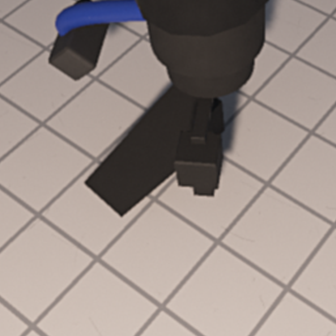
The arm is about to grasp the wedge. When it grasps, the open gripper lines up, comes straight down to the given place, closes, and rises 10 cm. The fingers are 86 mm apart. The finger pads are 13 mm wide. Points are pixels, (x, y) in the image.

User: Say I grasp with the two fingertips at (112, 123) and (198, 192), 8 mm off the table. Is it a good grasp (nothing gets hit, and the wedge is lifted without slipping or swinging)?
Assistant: Yes
